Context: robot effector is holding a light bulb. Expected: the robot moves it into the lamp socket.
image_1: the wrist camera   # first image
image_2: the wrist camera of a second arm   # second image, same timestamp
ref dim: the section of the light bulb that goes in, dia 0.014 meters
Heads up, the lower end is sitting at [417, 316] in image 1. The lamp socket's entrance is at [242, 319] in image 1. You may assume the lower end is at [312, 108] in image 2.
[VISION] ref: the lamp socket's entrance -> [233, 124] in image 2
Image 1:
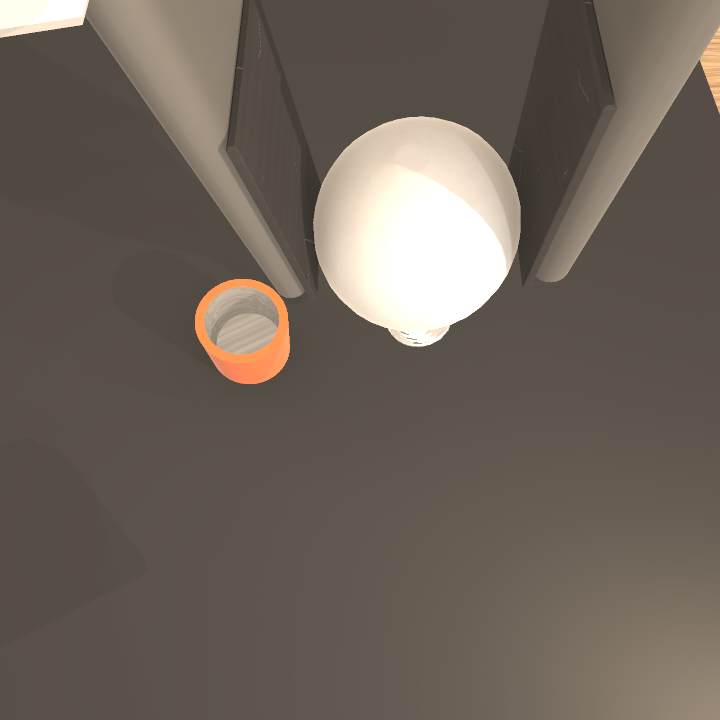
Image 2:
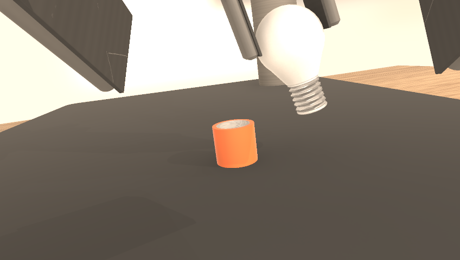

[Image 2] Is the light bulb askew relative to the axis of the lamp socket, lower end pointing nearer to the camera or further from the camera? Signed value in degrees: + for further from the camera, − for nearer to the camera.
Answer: 2
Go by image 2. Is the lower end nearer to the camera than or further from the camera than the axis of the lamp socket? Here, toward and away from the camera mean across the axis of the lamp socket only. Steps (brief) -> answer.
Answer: Image 2: lower end at [312, 108], lamp socket at [233, 124]
Image 1: lower end at [417, 316], lamp socket at [242, 319]
Let g be the gap along the axis, d the offset away from image 2's camera, and s the offset to the right in image 2
s ≈ 34.8 mm
In image 2 it looks 2.6 mm out along the axis: 0.97 g + 0.23 d - 0.03 s = 2.6
In image 1 it looks -9.3 mm out along the axis: 0.39 g + 0.79 d - 0.48 s = -9.3
Solving: g = 1.7 mm, d = 8.5 mm
Answer: further
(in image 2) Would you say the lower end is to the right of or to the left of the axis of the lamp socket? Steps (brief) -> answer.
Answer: Lower end at [312, 108], lamp socket at [233, 124]
Gap along the axis ≈ 1.8 mm
Pushed straight in, it lands at [312, 112]
Its miss has a component of 80.0 px to the right
Scale that way ≈ 2.3 px/mm
Offset = 80.0 / 2.3 = 34.8 mm
Answer: right
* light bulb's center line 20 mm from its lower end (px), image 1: [415, 269]
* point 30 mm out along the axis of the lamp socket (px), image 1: [215, 237]
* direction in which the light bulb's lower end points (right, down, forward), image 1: [0.14, 0.30, 0.94]
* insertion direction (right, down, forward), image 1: [-0.13, 0.29, 0.95]
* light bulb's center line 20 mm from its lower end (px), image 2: [297, 66]
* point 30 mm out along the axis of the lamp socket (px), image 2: [224, 53]
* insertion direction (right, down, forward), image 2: [0.12, 0.96, 0.25]
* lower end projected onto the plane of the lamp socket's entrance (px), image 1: [415, 320]
